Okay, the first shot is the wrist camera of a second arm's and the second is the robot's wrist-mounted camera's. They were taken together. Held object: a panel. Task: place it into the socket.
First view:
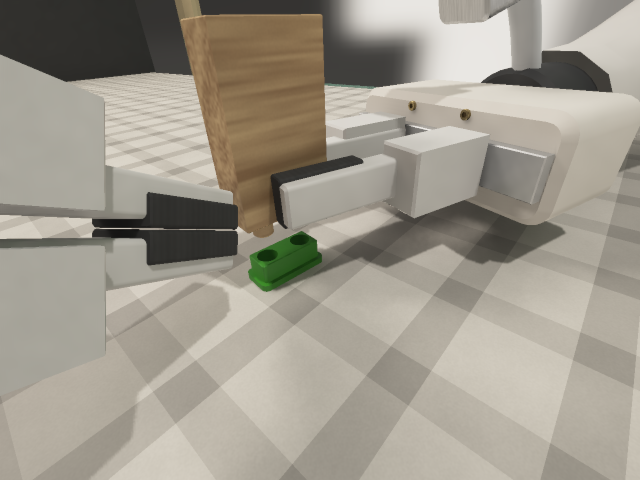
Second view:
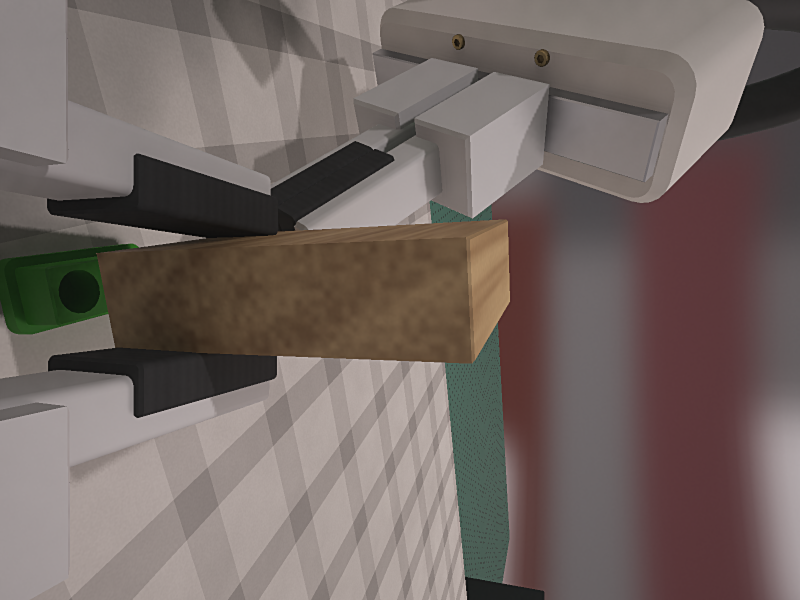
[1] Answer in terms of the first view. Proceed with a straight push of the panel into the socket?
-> Yes. It's lined up and straight, so guide it straight in.
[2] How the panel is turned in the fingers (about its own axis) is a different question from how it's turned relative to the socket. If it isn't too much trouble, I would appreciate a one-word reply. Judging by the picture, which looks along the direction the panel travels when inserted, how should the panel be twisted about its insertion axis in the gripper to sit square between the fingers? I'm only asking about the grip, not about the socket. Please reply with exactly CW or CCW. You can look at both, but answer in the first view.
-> CW
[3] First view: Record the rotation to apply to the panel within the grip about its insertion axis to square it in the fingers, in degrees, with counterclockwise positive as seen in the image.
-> -11°
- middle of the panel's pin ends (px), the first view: [281, 225]
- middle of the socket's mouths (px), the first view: [284, 247]
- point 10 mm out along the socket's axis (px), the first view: [281, 228]
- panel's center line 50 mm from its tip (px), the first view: [265, 105]
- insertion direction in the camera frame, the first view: [0.04, 0.84, 0.55]
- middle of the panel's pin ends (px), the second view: [156, 283]
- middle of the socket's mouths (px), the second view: [116, 283]
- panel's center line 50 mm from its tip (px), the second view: [359, 279]
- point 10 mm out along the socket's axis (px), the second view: [149, 283]
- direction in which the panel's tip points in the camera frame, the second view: [-0.95, 0.00, 0.32]
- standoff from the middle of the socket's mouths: 0.0118 m
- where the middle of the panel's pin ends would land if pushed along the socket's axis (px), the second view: [116, 283]
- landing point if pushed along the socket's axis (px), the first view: [283, 247]
